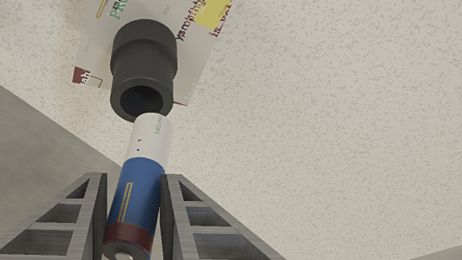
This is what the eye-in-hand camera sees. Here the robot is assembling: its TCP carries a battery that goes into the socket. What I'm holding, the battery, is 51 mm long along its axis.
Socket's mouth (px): [141, 102]
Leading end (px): [153, 126]
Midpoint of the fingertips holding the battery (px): [133, 196]
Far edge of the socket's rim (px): [141, 117]
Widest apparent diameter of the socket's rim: 44 px
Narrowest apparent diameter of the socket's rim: 32 px
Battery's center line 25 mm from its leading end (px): [141, 181]
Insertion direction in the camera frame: [0.06, -0.68, 0.73]
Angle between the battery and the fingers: 31°
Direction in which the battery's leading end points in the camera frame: [0.21, -0.67, 0.71]
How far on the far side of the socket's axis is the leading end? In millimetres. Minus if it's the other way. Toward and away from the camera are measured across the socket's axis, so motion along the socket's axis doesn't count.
0.2
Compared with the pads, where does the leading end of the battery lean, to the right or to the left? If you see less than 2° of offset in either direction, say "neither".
Right
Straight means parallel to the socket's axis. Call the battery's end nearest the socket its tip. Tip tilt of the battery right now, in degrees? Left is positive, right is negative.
-8°
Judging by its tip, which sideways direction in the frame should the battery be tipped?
Left
